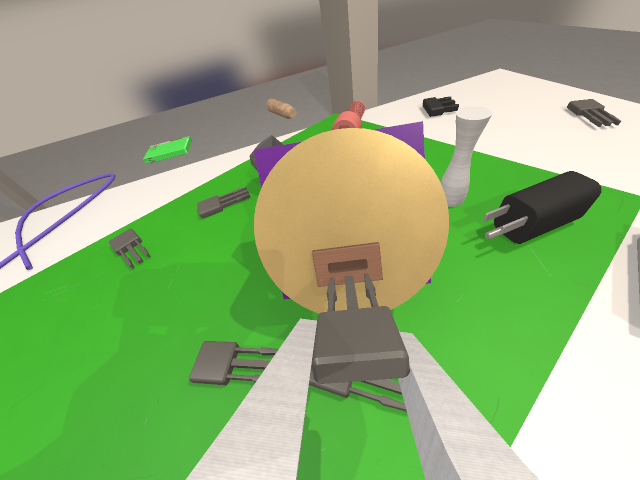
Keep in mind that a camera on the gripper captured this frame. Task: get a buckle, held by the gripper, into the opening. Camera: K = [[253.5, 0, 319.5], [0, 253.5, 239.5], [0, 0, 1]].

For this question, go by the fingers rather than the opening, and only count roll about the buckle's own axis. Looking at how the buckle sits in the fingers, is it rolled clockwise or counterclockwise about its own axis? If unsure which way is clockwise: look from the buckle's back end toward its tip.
counterclockwise
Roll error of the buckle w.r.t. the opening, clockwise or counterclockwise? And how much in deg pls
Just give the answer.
0°
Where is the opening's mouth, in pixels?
(347, 266)
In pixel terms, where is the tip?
(349, 279)
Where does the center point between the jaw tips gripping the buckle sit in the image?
(353, 334)
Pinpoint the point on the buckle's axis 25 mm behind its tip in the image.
(353, 311)
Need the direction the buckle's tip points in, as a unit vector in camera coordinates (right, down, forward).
[0.06, -0.25, 0.97]
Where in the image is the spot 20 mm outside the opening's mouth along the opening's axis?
(349, 283)
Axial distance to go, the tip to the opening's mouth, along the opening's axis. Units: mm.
15.6 mm
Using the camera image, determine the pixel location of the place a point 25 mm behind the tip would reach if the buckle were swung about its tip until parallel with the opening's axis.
(353, 311)
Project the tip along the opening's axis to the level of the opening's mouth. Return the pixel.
(347, 266)
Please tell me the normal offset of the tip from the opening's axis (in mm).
0.2
